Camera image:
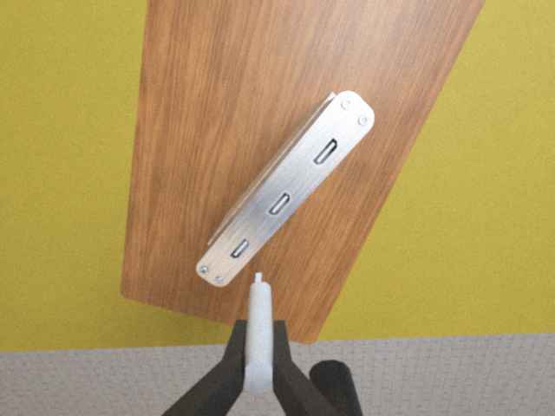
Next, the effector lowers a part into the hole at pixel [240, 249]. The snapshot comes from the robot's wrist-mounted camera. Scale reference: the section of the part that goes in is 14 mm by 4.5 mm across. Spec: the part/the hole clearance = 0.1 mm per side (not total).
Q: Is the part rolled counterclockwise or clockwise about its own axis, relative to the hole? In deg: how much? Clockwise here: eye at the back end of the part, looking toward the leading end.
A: counterclockwise, 39°

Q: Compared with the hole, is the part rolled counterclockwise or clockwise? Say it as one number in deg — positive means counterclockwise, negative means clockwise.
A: 39

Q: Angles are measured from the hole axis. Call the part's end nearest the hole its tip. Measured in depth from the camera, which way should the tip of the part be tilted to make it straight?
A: Away from the camera

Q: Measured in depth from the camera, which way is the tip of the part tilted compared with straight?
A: Toward the camera

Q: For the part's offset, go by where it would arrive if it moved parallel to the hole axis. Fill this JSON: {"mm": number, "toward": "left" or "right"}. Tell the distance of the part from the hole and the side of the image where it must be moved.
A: {"mm": 14.8, "toward": "left"}

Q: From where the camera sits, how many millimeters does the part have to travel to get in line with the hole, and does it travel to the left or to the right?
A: 14.8 mm, to the left

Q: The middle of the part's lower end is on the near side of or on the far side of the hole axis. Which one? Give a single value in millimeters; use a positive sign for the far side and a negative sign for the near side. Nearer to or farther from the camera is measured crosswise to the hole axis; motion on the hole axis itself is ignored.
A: 7.1

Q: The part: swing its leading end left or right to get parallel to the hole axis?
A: right

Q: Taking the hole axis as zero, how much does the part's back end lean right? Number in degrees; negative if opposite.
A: 6

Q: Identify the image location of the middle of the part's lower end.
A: (260, 283)

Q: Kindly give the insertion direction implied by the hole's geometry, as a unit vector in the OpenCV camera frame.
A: [0.03, -0.34, 0.94]

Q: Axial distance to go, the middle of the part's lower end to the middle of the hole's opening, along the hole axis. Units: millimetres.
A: 15.6 mm

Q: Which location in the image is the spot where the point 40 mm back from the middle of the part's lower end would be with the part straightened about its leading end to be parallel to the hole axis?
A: (249, 357)

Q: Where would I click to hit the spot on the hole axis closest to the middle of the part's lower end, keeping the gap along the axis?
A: (234, 265)

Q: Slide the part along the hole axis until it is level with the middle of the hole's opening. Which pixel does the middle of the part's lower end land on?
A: (263, 265)
